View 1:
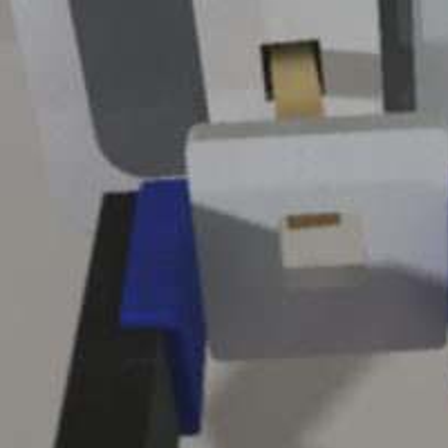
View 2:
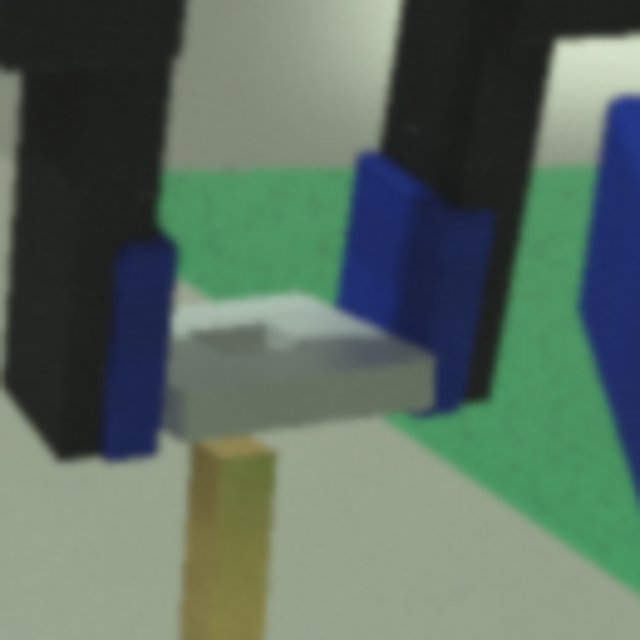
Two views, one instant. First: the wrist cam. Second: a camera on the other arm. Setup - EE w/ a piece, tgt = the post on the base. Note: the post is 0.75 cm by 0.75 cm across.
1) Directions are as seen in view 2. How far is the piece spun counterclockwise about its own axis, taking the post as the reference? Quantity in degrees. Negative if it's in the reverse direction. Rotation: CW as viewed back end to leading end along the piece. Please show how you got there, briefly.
Across its leading end, its midline runs from (120, 403) to (364, 370)
Matched to the post, that would run from (122, 404) to (362, 369)
So it's rolled about 2° clockwise
Answer: -2

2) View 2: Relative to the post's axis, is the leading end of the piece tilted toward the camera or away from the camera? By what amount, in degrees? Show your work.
If it were straight, the piece would be seen about 74° from end-on
It's seen about 73° from end-on
Its back end leans 74 - 73 = 1° toward the camera, so its leading end points away from the camera
Answer: Away, 1 deg
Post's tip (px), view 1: (312, 203)
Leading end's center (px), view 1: (322, 230)
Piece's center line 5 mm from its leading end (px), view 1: (323, 248)
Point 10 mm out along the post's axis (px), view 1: (317, 237)
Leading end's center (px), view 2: (246, 386)
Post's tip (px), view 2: (233, 445)
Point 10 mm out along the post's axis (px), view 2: (239, 363)
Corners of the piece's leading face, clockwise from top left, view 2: (66, 365), (299, 337), (437, 408), (181, 445)
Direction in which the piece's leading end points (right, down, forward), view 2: [-0.01, 0.97, 0.25]
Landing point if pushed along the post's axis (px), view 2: (242, 445)
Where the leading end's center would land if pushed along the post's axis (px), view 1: (318, 205)
